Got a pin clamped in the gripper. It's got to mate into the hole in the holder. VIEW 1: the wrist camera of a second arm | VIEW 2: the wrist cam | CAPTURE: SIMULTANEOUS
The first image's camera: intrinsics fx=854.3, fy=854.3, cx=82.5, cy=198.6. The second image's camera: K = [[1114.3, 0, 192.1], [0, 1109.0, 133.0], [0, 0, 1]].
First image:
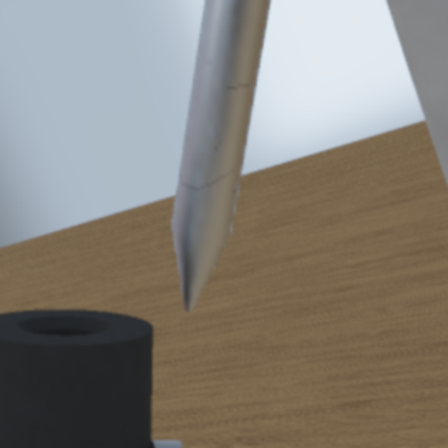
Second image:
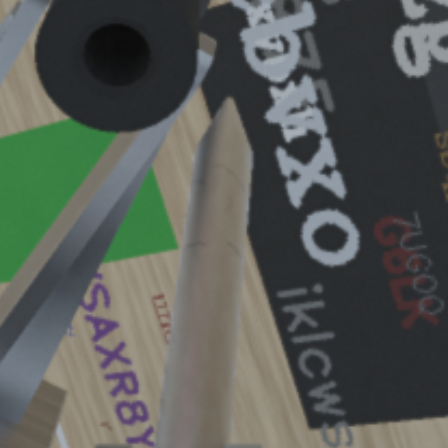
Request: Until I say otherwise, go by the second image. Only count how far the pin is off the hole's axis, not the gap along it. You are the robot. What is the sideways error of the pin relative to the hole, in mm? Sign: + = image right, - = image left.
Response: +11.1 mm

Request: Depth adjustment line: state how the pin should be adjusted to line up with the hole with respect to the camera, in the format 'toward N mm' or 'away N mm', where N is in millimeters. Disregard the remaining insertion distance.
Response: toward 2.7 mm

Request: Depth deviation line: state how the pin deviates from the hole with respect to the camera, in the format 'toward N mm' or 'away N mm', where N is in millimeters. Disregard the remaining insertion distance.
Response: away 2.7 mm

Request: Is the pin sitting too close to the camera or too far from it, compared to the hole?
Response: Too far

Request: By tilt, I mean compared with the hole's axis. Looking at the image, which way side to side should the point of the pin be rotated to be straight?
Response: Left

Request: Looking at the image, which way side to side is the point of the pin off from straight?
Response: Right

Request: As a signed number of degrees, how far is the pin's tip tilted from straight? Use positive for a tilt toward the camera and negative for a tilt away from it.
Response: +16.7°

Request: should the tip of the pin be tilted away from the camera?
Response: yes

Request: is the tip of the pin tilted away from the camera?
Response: no
